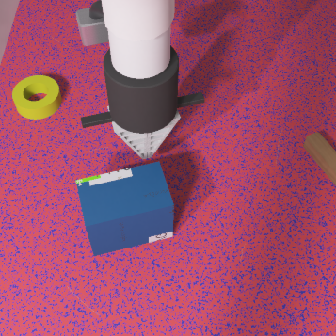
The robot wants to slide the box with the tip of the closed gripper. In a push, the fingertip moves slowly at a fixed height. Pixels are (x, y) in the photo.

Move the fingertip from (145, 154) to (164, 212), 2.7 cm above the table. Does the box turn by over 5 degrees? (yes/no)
yes
